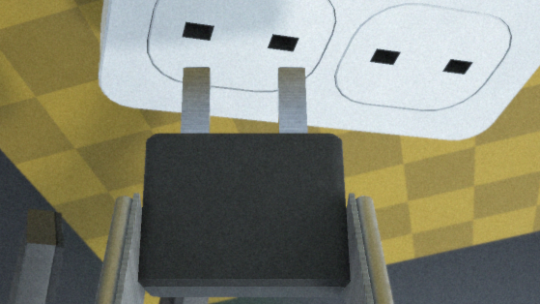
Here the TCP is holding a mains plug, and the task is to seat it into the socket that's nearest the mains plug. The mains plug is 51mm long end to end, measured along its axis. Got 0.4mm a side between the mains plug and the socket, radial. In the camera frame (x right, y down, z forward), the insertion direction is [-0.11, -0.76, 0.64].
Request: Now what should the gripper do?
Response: Tilt the mains plug's back end 8° right and 17° towards the camera, pivoting on its tip. Twist it 16° clockwise, as seen from its back end. Shift the mains plug 0.6 mm right and 1.1 mm away from the camera. Then guide it straight in.
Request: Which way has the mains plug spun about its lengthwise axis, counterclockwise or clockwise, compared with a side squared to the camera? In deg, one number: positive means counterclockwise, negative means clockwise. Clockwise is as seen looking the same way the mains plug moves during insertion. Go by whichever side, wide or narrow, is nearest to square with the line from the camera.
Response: 0
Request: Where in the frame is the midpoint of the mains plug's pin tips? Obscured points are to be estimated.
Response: (244, 70)
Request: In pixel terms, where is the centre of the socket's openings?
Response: (241, 37)
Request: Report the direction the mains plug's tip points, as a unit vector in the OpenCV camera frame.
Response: [0.00, -0.93, 0.37]
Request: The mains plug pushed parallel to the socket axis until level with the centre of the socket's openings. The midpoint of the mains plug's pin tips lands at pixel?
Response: (238, 34)
